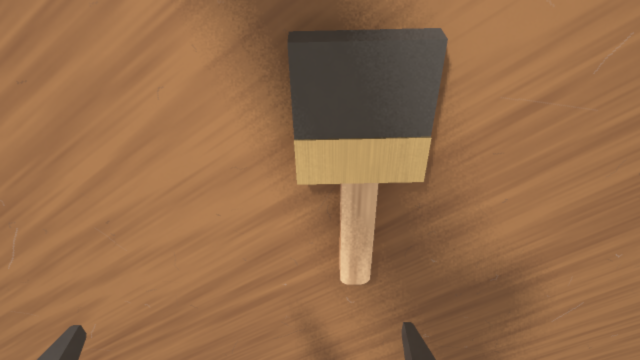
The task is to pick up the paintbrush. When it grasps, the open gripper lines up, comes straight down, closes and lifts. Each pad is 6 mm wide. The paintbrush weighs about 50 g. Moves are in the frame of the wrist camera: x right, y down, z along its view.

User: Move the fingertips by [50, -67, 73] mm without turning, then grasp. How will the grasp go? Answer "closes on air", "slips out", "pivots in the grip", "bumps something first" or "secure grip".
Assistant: secure grip

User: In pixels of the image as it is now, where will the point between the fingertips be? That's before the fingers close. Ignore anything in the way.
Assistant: [382, 125]

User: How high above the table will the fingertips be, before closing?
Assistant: 7 mm

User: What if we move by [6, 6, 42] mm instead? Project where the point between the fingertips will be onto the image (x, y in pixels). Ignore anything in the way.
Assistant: [277, 306]

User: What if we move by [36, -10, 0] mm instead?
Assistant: [368, 291]
